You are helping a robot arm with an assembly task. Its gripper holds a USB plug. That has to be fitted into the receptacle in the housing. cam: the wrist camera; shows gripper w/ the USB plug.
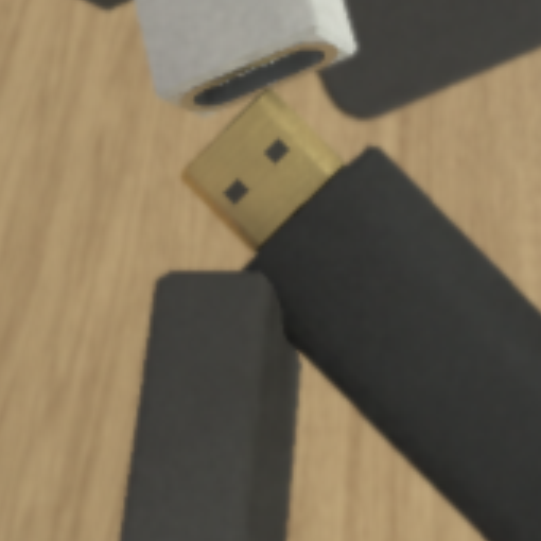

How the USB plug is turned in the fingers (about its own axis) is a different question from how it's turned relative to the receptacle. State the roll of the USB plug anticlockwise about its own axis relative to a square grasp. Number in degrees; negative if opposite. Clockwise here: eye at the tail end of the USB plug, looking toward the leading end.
3
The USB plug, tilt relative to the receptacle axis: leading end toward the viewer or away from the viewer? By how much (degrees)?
Toward, 16°
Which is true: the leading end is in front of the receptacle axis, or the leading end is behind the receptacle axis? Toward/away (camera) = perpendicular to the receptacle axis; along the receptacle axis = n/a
Behind
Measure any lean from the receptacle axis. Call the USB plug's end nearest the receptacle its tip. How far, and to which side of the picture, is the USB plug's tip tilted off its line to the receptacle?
30° to the left
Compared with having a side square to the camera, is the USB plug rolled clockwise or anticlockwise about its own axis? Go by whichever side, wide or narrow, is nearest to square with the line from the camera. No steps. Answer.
Anticlockwise
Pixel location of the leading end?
(223, 131)
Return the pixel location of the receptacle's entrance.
(258, 77)
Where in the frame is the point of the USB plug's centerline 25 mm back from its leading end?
(500, 412)
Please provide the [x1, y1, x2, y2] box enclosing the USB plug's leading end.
[177, 85, 270, 176]
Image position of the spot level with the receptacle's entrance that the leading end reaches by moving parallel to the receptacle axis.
(216, 102)
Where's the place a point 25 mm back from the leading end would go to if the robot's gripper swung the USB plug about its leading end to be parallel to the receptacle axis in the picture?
(320, 525)
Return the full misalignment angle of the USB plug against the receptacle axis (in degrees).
34°
